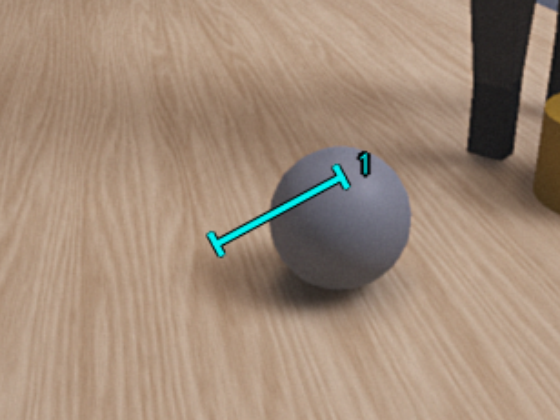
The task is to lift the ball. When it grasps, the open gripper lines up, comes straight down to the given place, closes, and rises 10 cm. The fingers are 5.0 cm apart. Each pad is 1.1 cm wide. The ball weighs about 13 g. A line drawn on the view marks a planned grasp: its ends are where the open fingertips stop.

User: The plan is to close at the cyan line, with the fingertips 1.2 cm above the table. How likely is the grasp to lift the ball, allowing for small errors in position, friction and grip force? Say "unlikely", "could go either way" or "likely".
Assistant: unlikely
